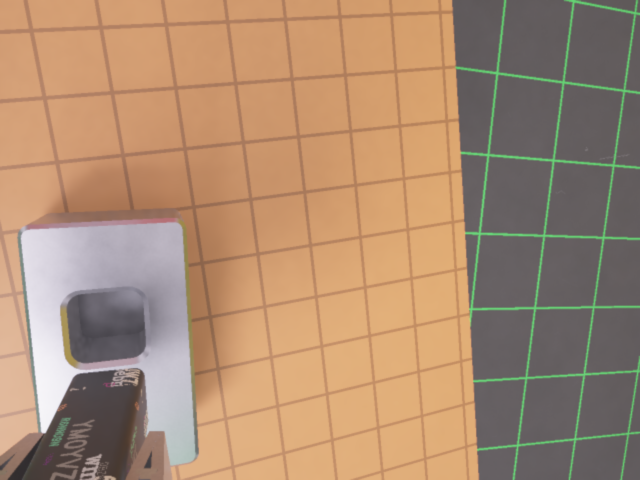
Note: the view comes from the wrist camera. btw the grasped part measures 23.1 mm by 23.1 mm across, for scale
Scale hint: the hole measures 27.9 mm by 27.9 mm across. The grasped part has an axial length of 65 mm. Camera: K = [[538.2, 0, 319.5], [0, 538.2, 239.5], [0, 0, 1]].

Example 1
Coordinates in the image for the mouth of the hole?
(106, 328)

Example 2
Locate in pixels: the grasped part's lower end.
(110, 401)

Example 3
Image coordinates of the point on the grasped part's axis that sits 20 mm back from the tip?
(101, 433)

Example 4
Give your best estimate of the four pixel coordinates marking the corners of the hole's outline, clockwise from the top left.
(64, 296), (142, 290), (147, 358), (70, 367)

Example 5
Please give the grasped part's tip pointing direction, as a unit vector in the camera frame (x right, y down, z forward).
[-0.22, -0.19, 0.96]

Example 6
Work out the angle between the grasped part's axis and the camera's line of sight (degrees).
28

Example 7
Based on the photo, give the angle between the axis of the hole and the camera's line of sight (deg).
18

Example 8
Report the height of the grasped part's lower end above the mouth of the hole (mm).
33.2

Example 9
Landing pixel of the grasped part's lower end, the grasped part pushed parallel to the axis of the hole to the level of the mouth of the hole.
(117, 364)

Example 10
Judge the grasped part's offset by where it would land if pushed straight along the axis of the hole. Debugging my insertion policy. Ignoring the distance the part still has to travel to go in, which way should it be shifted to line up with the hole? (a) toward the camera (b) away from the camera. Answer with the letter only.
a

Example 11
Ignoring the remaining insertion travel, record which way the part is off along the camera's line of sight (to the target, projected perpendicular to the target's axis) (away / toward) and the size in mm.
Away, 14.1 mm

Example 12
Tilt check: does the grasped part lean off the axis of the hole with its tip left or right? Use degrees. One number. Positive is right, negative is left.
+3

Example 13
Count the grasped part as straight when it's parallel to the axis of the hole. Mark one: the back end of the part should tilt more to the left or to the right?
right

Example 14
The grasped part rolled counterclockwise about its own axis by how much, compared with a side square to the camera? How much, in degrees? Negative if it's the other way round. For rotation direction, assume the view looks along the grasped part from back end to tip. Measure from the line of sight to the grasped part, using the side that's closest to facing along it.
+20

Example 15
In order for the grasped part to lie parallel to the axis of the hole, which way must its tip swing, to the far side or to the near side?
Far side

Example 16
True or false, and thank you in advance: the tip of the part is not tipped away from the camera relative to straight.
True
